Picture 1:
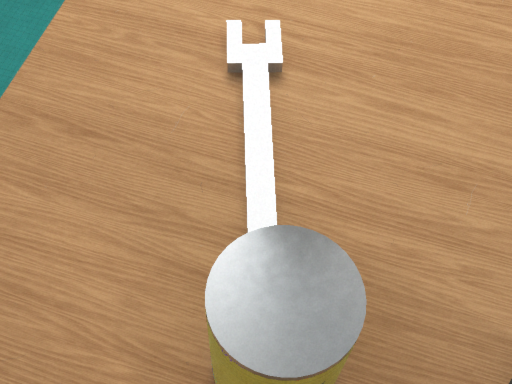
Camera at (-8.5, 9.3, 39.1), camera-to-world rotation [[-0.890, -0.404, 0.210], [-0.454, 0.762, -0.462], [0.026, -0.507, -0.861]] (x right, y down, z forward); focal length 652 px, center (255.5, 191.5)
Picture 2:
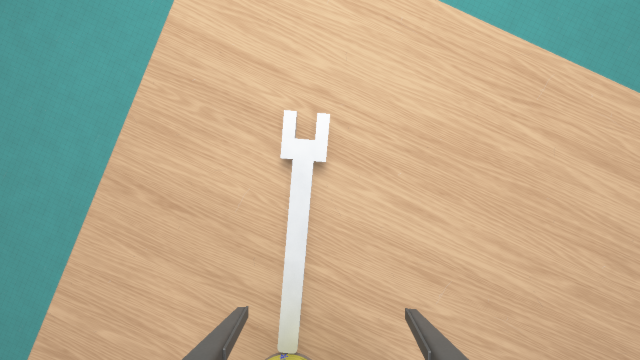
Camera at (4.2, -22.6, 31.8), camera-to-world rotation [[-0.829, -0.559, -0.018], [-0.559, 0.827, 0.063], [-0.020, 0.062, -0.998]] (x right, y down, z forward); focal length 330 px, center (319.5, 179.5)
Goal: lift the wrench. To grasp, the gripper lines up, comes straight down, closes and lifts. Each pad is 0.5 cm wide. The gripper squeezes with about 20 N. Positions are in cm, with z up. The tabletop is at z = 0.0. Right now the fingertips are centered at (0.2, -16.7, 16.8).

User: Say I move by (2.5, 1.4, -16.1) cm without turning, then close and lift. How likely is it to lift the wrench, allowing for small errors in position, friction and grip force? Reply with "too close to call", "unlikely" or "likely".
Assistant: likely
